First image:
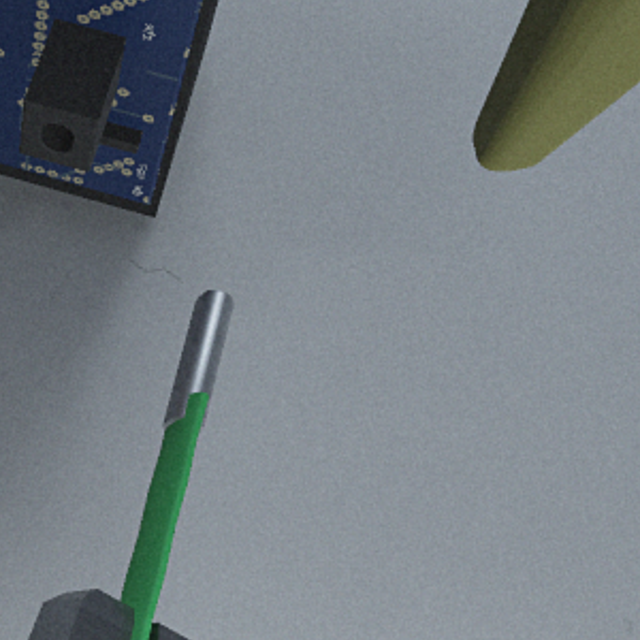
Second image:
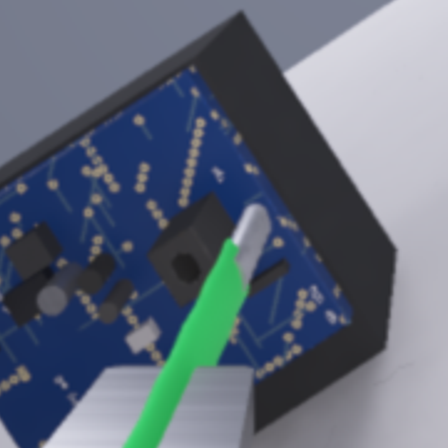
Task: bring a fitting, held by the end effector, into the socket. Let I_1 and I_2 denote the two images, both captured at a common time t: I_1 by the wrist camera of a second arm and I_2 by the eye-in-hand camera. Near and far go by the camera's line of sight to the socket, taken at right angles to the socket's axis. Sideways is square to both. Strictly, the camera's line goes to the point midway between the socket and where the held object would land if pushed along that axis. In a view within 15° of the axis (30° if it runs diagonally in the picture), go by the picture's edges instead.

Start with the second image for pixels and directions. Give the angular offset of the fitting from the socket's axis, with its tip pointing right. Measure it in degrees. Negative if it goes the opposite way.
0
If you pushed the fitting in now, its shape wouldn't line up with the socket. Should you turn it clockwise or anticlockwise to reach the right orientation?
Turn it anticlockwise.
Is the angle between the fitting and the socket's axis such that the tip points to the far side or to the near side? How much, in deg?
0 deg
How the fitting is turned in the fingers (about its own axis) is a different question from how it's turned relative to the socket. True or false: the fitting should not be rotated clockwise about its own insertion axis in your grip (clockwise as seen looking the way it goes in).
False
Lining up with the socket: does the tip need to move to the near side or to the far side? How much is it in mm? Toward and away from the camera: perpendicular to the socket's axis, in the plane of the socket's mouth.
Far side, 25.2 mm
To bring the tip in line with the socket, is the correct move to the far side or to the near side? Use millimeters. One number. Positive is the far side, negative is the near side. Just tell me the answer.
+25.2
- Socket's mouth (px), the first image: (56, 139)
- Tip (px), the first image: (215, 301)
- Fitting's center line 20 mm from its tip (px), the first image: (177, 448)
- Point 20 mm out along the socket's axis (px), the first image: (13, 259)
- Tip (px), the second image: (257, 220)
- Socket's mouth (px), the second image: (185, 268)
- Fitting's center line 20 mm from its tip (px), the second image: (226, 288)
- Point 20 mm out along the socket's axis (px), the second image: (149, 332)
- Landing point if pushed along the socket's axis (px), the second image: (282, 166)
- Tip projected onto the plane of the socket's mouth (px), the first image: (250, 163)
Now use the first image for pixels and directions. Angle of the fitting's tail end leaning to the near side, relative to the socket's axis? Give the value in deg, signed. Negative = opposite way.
0
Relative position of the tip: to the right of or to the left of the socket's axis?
Right
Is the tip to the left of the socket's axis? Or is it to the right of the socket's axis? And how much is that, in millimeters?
Right, 25.3 mm
